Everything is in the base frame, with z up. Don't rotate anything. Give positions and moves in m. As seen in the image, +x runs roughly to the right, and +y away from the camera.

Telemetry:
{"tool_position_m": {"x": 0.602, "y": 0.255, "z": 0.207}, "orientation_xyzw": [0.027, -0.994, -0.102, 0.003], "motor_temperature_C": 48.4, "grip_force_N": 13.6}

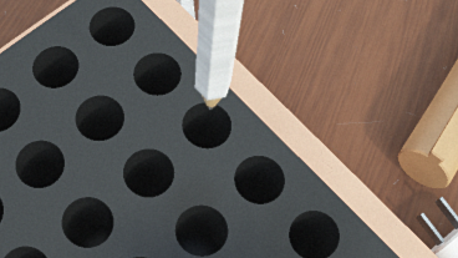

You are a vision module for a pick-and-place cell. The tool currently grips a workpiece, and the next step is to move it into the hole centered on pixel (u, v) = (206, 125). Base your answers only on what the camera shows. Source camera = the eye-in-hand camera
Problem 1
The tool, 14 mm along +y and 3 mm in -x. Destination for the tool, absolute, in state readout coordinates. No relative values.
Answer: {"x": 0.599, "y": 0.269, "z": 0.207}
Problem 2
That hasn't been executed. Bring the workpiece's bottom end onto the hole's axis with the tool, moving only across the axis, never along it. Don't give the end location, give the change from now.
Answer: {"x": -0.001, "y": 0.010, "z": 0.000}
